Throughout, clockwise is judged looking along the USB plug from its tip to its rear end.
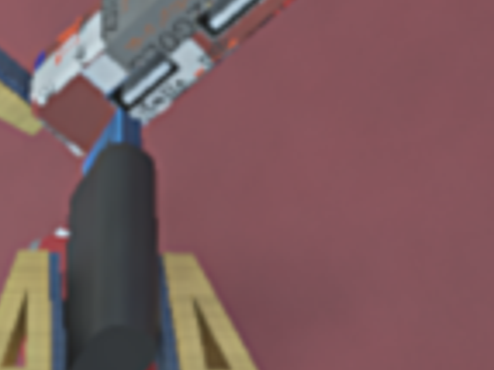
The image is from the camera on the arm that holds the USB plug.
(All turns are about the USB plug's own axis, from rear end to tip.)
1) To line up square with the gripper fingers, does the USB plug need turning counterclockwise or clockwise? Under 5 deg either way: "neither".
clockwise
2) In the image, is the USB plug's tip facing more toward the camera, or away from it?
away
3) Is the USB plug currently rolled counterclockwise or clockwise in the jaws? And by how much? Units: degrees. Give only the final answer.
counterclockwise, 25 deg
